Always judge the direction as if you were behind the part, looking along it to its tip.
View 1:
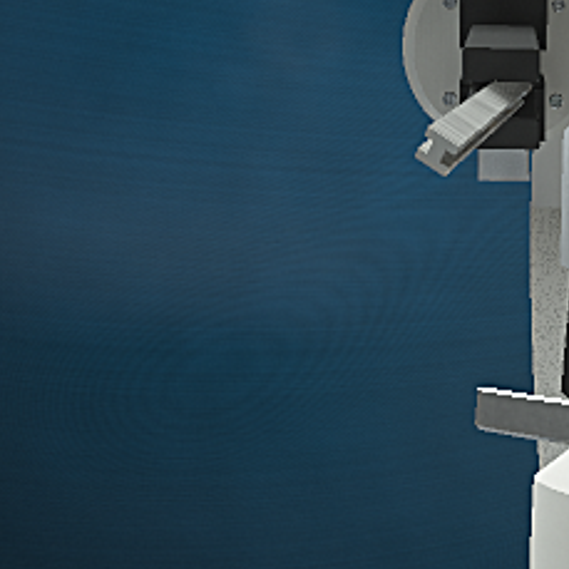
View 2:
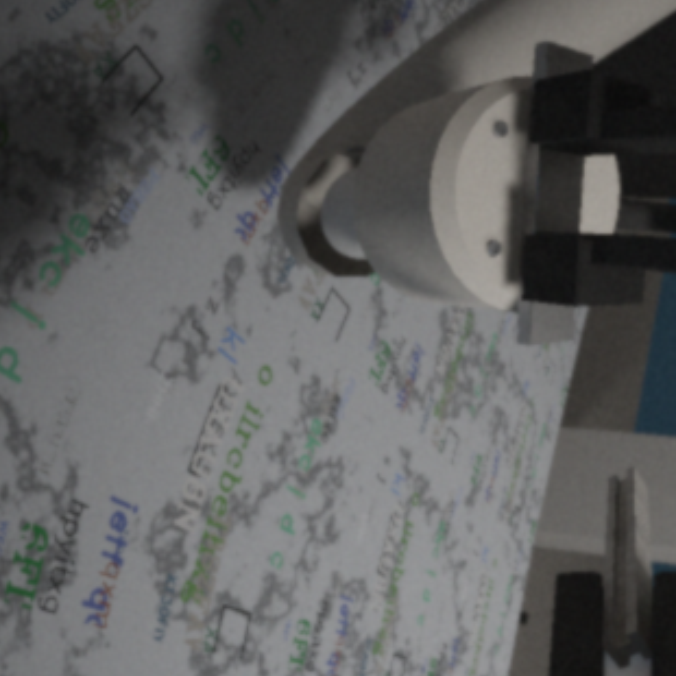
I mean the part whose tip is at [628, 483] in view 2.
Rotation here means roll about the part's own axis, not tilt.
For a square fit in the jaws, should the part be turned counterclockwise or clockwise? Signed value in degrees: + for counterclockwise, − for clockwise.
-28
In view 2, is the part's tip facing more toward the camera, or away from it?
away
